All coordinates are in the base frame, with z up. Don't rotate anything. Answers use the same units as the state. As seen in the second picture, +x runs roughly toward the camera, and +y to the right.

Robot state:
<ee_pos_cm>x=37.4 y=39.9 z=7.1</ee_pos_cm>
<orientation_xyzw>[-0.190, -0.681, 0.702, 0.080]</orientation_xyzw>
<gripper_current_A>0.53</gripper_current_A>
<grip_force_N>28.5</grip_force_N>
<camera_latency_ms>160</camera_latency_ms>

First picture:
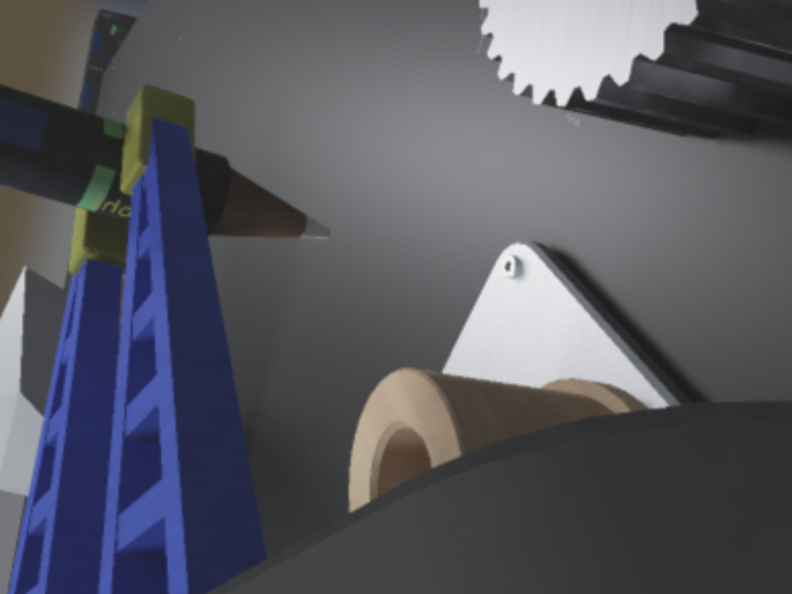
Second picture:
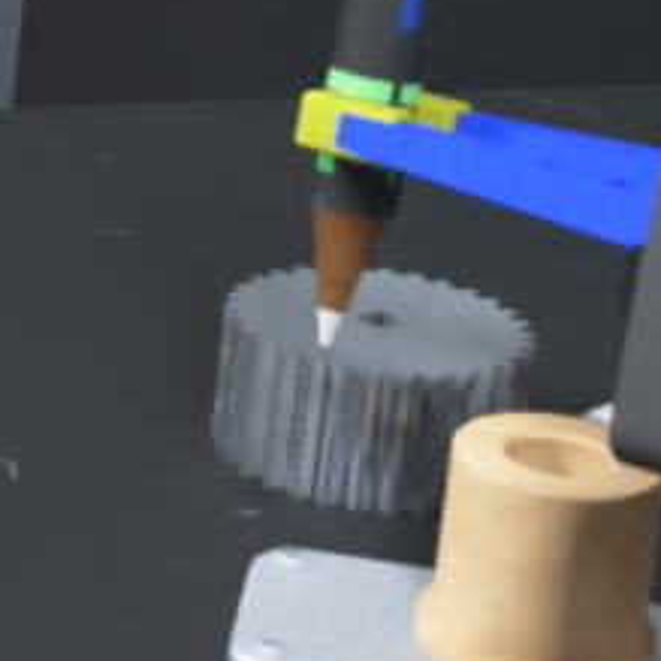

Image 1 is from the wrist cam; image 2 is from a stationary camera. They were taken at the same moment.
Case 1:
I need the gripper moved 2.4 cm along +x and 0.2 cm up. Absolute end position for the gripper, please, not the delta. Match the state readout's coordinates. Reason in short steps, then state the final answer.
Now at x=37.4 y=39.9 z=7.1
Move by x=2.4 y=0.0 z=0.2
x: 37.4 + 2.4 = 39.8
y: 39.9 + 0.0 = 39.9
z: 7.1 + 0.2 = 7.3
Answer: x=39.8 y=39.9 z=7.3
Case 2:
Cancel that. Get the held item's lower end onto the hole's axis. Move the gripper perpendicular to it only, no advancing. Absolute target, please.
x=38.9 y=43.4 z=7.1
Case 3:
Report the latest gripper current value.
0.53 A
